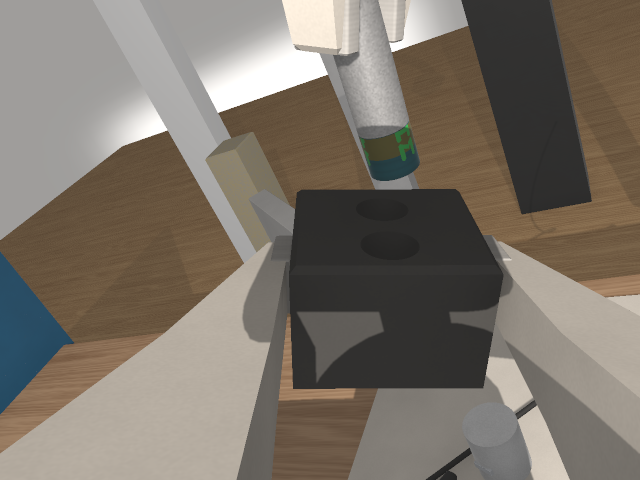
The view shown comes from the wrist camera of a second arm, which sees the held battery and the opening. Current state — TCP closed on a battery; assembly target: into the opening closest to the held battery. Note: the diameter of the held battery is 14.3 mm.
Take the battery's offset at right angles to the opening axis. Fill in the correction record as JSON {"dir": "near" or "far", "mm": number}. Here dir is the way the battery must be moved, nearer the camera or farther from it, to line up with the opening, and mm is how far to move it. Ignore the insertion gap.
{"dir": "near", "mm": 2}
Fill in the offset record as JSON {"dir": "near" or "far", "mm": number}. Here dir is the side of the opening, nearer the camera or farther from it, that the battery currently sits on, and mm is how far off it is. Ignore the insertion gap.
{"dir": "far", "mm": 2}
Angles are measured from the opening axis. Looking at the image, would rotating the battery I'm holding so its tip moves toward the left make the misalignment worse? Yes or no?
No
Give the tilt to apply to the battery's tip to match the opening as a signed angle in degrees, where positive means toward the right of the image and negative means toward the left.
-18°
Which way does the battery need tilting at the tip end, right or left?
Left
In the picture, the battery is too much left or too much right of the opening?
Too much right
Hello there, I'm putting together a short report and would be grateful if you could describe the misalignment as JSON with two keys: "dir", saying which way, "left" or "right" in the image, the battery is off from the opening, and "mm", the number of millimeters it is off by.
{"dir": "right", "mm": 3}
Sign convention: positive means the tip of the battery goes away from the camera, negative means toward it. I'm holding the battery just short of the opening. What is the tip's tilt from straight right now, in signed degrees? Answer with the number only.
6
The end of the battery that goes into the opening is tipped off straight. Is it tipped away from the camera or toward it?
away
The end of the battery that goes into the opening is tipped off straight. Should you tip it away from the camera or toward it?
toward
